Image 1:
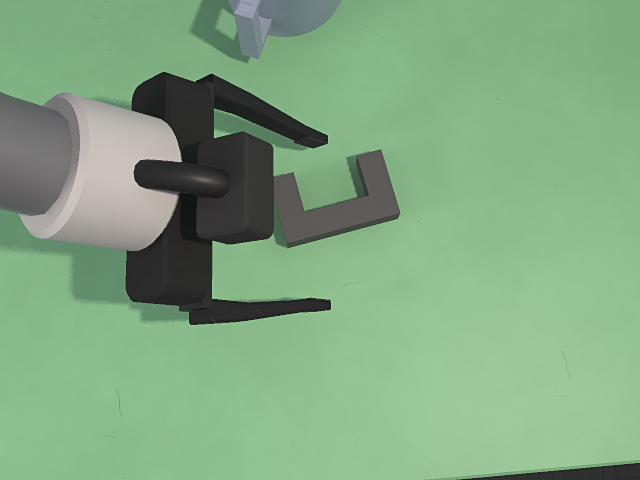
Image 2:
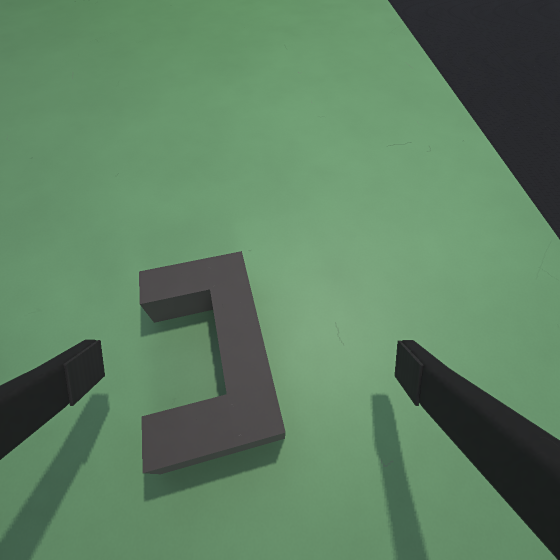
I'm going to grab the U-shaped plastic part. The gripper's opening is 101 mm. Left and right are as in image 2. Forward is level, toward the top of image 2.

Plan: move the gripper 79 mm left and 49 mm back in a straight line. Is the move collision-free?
No.
